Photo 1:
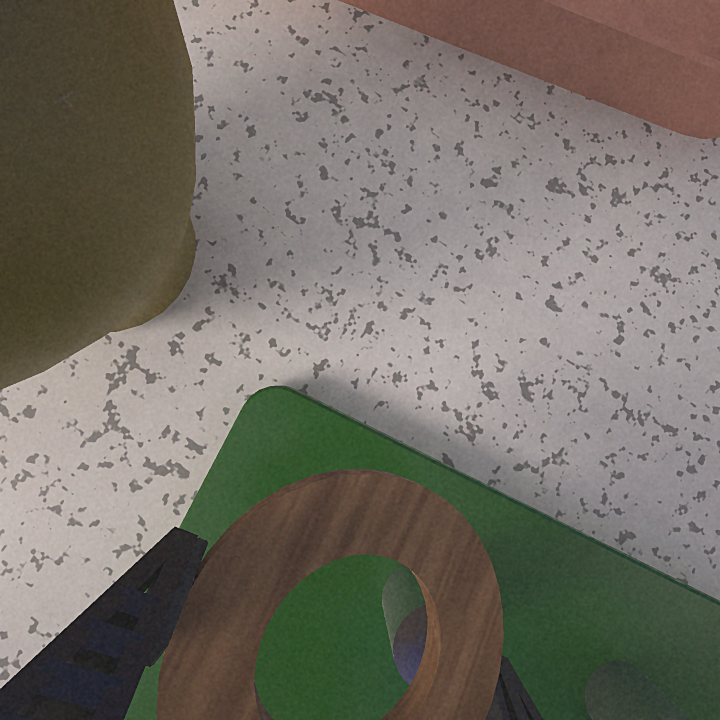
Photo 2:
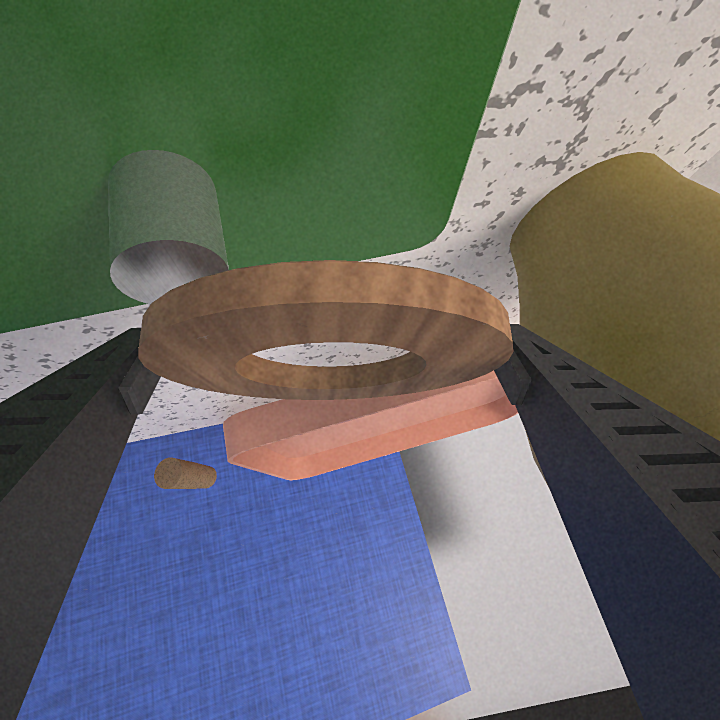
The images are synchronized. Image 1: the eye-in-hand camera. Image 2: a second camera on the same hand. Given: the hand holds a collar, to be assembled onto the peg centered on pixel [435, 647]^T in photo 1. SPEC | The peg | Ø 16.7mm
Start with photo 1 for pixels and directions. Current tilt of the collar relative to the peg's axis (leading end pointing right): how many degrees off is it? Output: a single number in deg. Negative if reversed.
-14.6
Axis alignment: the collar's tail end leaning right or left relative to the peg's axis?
Right
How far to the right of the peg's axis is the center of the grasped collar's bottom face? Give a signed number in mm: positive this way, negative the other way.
-15
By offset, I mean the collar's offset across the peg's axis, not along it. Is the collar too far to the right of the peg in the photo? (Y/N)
N
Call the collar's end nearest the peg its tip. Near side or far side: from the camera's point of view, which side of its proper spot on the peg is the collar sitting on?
Near side
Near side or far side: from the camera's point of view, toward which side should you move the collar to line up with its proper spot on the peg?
Far side
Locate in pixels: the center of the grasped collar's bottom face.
(346, 638)
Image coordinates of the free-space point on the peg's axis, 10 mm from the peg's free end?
(450, 687)
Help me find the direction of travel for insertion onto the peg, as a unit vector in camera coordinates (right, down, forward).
[-0.07, 0.07, 1.00]
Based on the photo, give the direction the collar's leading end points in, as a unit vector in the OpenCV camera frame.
[-0.32, 0.09, 0.94]
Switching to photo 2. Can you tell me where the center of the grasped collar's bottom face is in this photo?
(332, 343)
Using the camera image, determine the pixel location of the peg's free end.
(173, 277)
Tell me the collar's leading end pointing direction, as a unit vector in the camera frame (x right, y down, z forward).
[-0.03, -0.96, 0.28]
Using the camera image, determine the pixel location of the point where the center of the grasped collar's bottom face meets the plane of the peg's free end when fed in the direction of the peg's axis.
(310, 261)
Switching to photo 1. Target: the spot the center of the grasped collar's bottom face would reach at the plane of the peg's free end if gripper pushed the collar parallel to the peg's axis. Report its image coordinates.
(343, 586)
